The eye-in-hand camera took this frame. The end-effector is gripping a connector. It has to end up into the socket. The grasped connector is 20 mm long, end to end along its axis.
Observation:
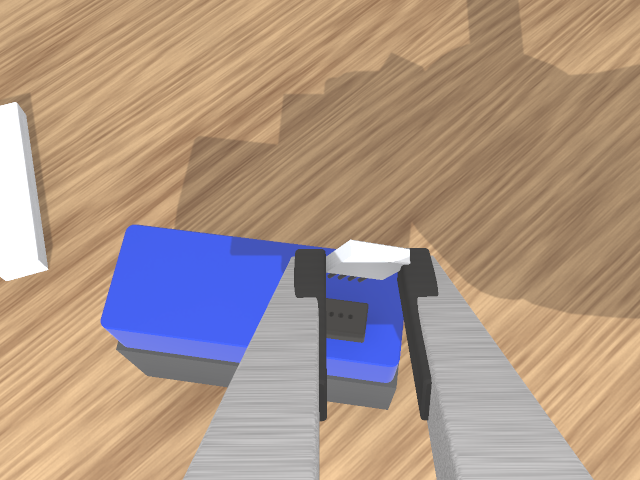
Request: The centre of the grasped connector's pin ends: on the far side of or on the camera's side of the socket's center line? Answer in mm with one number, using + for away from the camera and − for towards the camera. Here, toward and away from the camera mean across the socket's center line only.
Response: +0.6
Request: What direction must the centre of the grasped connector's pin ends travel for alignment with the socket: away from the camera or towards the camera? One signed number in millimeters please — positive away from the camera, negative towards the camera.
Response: -0.6
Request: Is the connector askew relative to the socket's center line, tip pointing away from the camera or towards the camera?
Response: away
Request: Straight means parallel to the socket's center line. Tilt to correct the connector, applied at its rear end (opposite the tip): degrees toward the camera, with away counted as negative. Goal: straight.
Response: -3.8°
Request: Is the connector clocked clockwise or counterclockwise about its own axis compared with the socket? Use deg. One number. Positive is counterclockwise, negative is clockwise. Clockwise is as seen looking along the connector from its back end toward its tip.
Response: +8.8
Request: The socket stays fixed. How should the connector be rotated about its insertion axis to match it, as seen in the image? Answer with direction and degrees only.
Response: clockwise 8.8 degrees
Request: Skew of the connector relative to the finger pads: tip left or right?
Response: left
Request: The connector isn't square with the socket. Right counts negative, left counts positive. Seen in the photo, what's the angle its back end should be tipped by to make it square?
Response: 25.3°
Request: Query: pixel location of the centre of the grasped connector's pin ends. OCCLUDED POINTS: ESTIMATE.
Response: (339, 277)
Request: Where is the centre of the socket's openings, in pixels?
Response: (331, 314)
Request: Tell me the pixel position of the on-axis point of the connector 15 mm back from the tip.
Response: (370, 258)
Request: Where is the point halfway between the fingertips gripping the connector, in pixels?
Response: (361, 265)
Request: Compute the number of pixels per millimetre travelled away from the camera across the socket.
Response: 3.7
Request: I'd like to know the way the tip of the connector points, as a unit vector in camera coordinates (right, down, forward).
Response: [-0.41, 0.31, 0.86]
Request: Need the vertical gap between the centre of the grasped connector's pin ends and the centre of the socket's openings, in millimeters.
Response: 25.6 mm
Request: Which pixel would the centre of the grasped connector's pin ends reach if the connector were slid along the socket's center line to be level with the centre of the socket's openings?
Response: (339, 311)
